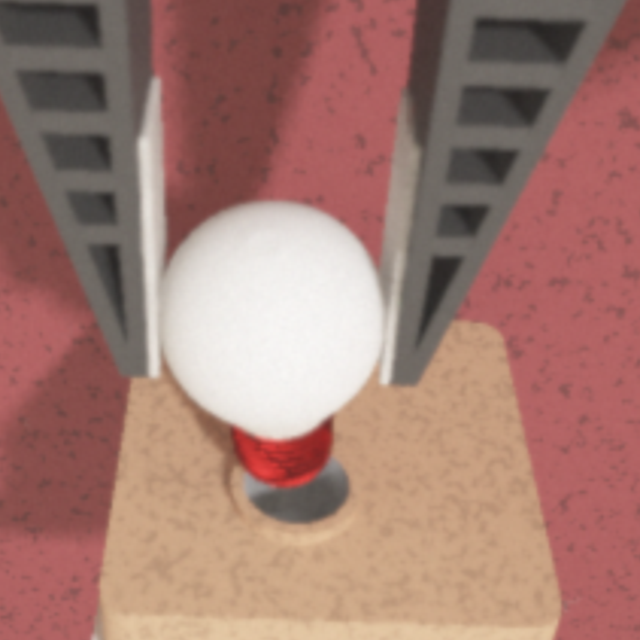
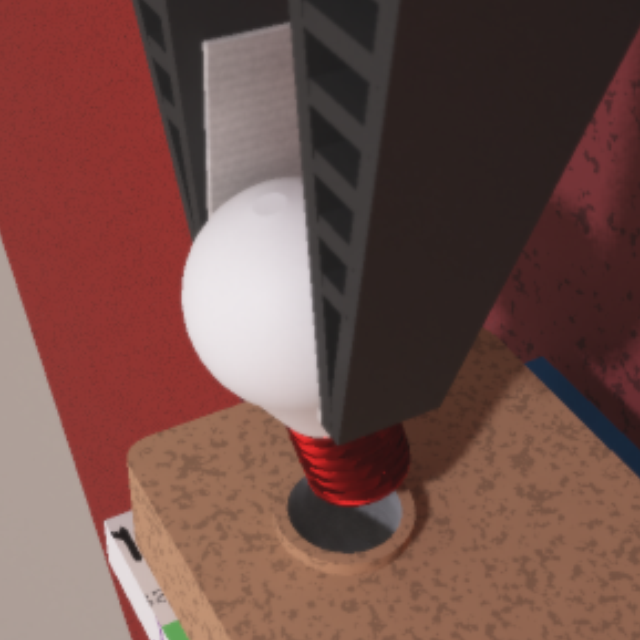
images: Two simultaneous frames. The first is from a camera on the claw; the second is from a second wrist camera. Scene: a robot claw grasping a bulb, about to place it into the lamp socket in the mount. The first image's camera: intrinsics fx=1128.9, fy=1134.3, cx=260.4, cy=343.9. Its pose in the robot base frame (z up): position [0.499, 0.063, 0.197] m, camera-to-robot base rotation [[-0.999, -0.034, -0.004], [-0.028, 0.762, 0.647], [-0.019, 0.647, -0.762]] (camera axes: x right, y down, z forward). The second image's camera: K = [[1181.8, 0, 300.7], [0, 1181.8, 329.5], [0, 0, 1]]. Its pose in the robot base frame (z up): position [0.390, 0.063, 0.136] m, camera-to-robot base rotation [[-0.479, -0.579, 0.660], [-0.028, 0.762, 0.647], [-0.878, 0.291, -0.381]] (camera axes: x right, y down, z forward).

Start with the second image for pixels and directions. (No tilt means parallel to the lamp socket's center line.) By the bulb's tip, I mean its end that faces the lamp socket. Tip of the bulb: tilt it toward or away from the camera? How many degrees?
Toward, 5°
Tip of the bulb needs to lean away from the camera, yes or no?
No
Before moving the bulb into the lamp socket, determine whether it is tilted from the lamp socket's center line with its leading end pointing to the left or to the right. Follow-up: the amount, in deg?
16° right
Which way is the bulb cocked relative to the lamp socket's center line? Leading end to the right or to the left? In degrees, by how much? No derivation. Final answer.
16° right
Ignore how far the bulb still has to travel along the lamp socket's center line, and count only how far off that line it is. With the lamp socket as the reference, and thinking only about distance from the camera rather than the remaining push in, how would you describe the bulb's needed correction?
Closer to the camera
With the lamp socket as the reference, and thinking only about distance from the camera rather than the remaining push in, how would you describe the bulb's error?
Further from the camera than the target
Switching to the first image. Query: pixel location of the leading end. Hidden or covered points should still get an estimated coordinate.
(283, 444)
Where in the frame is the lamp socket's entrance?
(296, 483)
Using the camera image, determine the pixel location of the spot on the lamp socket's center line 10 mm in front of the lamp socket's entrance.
(299, 440)
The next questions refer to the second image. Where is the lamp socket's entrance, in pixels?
(344, 507)
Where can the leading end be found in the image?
(359, 466)
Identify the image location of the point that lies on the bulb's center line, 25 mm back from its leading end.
(321, 354)
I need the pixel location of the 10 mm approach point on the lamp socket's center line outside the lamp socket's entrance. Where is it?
(347, 463)
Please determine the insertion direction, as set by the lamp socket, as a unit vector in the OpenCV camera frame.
[-0.03, 0.76, 0.65]
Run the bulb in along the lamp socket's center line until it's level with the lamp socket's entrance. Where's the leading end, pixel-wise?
(357, 489)
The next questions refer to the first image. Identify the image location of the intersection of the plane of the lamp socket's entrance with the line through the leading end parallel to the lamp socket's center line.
(282, 466)
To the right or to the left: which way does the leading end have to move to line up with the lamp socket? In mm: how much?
2.6 mm right
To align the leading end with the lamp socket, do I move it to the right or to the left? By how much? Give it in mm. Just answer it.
2.6 mm right
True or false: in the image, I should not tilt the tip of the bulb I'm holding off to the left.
False
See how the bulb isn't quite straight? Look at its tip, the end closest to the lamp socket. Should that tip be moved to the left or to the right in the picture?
Left
